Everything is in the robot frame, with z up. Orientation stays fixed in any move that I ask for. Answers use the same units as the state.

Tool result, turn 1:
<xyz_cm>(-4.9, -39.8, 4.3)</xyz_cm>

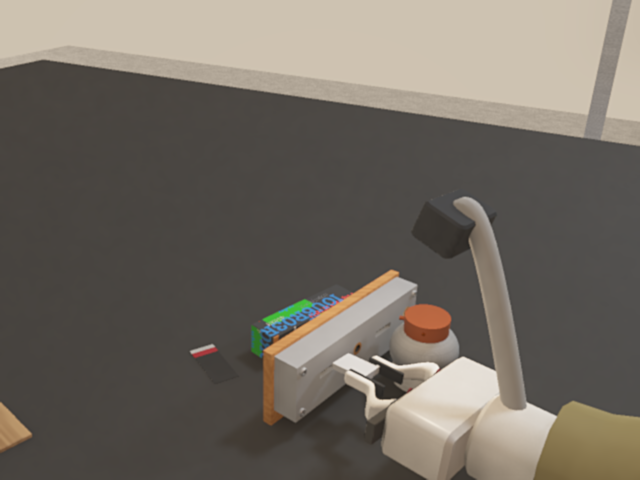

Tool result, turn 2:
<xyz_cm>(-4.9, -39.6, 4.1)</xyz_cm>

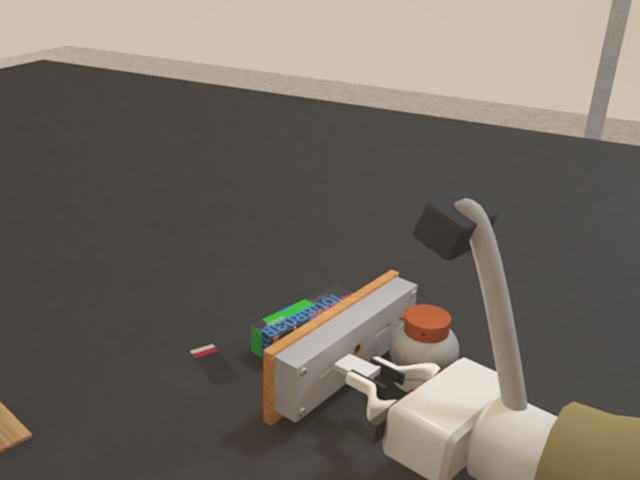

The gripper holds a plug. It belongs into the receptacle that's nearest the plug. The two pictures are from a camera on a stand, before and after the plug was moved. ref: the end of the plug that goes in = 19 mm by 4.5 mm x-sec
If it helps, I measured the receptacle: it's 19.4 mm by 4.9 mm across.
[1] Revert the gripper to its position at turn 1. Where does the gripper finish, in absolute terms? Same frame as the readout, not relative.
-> (-4.9, -39.8, 4.3)
